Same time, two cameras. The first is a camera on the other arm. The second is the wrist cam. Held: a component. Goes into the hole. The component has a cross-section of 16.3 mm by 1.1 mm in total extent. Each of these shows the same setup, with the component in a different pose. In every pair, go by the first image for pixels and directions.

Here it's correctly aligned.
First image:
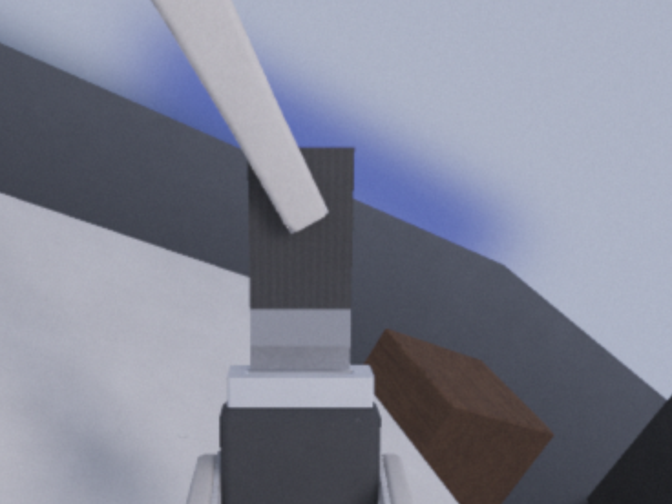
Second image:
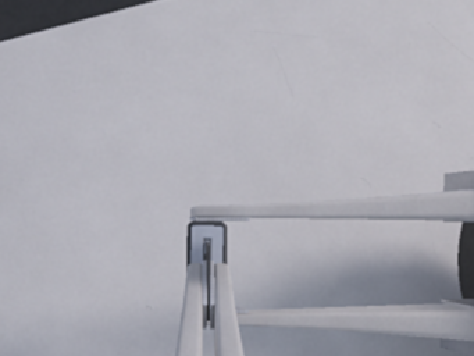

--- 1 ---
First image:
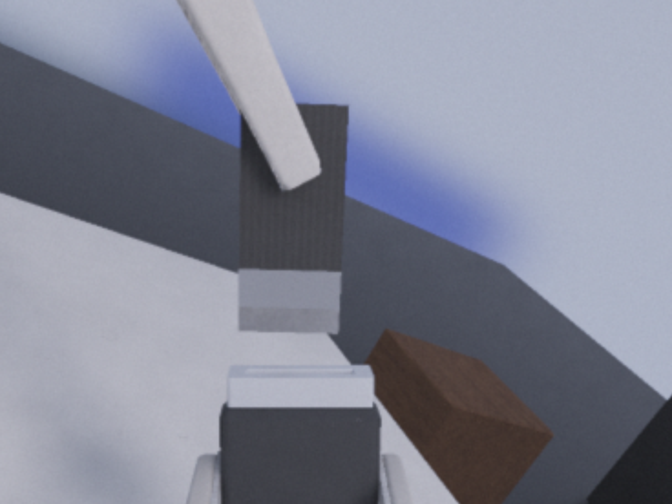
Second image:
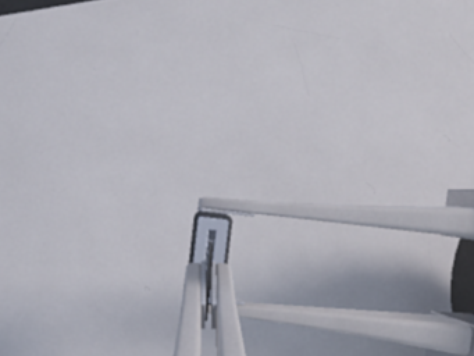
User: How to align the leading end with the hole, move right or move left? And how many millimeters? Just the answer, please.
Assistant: 2.0 mm right
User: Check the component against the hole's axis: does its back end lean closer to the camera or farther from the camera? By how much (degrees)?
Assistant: 0 deg
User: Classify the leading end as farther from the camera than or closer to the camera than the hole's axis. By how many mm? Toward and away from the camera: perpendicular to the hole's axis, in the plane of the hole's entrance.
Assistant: 0.2 mm farther
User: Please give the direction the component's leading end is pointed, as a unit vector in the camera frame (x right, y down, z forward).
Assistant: [-0.03, 0.95, 0.31]
